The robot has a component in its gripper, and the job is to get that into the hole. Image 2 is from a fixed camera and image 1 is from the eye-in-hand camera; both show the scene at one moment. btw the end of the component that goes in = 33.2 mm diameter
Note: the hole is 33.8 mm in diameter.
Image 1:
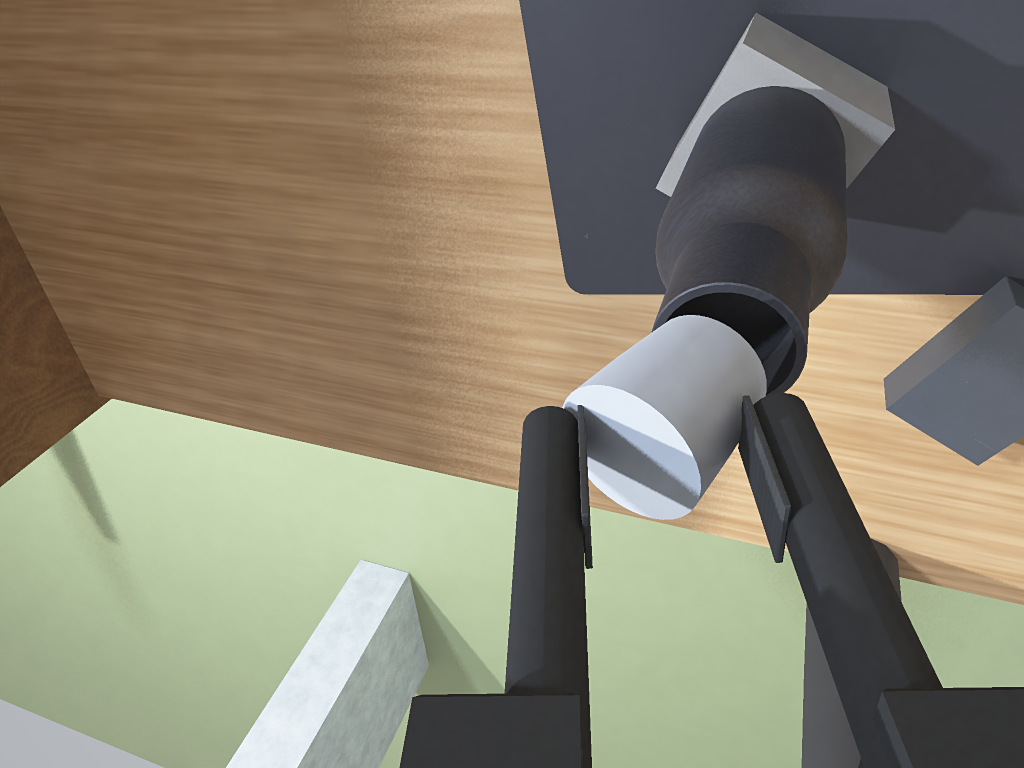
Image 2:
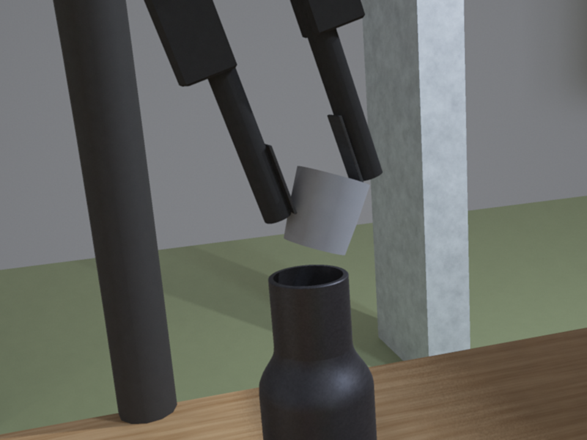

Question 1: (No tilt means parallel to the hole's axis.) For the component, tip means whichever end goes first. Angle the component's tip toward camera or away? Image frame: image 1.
away

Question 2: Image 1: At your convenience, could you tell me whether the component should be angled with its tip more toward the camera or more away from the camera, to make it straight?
Away

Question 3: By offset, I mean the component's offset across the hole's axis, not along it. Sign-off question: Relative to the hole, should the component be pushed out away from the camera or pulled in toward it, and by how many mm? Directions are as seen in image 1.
Out away from the camera, 3 mm

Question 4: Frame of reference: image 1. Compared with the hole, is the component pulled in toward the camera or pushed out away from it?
Pulled in

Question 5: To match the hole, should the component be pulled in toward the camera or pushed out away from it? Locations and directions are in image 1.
Pushed out

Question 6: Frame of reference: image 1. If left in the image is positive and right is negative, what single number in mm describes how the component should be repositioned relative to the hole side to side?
-3 mm

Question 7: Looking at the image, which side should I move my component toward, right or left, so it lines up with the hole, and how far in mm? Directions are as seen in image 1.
Right, 3 mm

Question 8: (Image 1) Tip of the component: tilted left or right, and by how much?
Right by 21°
